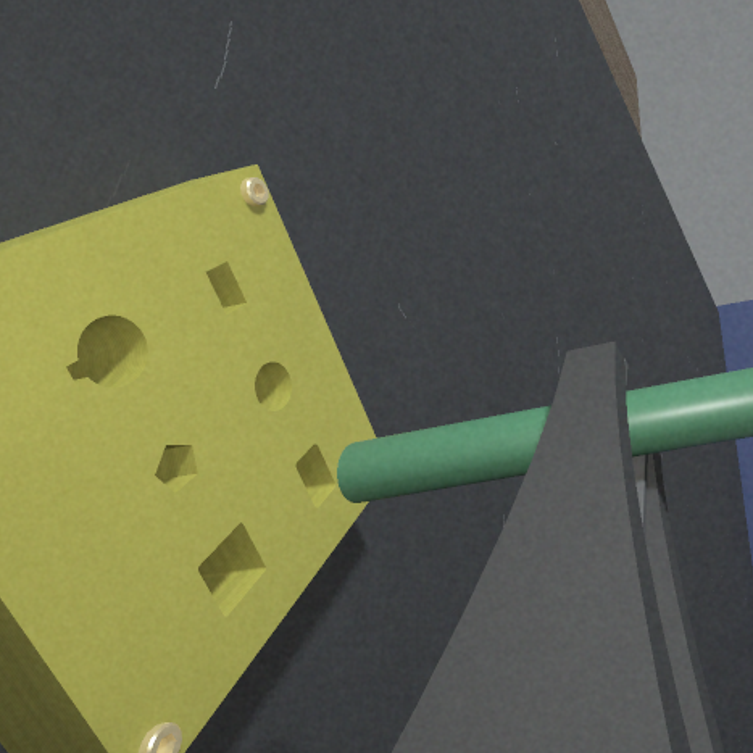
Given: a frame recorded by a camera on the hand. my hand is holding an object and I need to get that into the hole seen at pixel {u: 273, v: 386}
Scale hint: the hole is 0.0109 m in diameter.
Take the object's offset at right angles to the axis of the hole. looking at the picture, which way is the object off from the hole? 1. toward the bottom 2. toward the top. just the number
1
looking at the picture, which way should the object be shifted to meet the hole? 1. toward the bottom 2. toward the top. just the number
2
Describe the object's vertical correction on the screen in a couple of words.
Move it up
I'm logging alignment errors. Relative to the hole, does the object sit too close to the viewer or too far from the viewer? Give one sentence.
It sits too close to the viewer.
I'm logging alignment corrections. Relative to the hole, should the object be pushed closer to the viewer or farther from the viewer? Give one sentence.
It should be pushed farther from the viewer.
